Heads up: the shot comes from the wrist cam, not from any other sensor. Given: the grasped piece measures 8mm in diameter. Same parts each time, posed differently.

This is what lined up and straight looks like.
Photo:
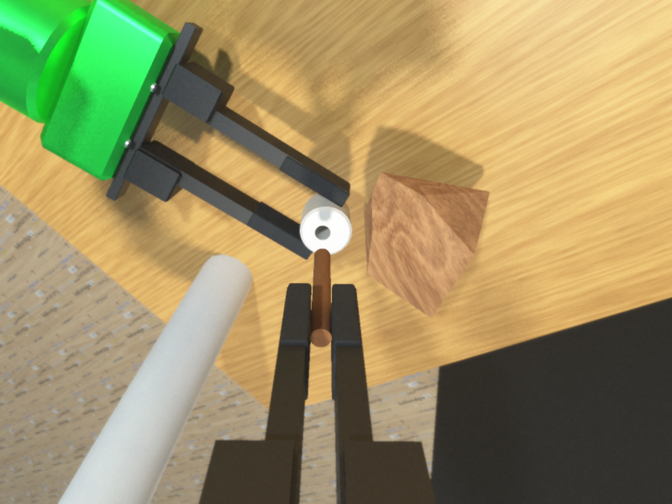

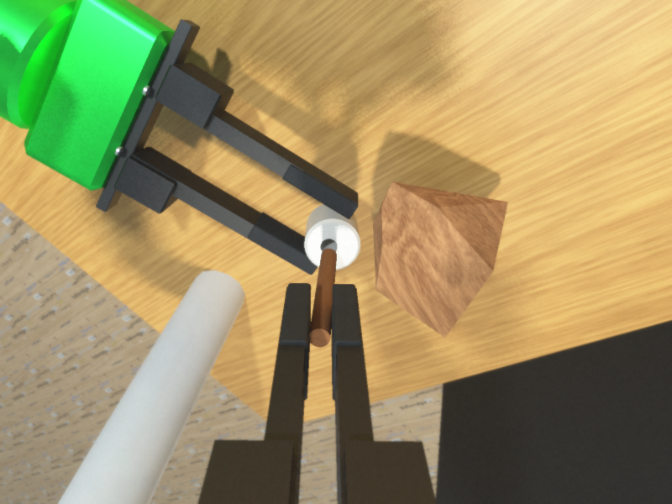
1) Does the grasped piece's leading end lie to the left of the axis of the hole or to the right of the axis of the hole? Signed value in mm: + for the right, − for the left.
0
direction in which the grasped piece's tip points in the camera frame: [0.04, -0.41, 0.91]

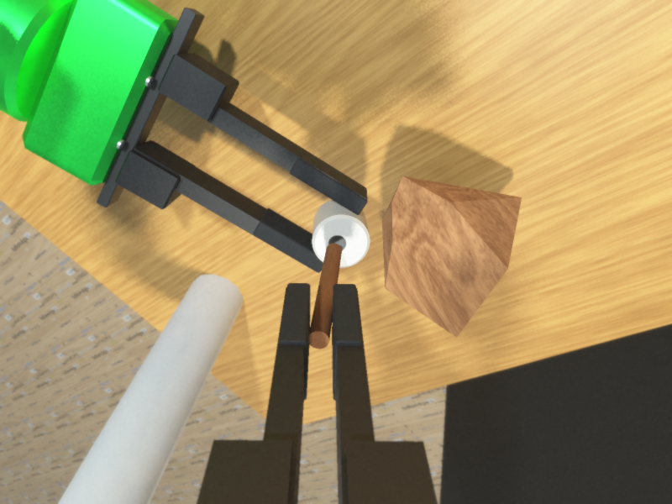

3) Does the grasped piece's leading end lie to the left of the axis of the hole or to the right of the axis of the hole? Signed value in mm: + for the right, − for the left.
-2
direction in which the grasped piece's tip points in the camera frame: [0.07, -0.46, 0.89]
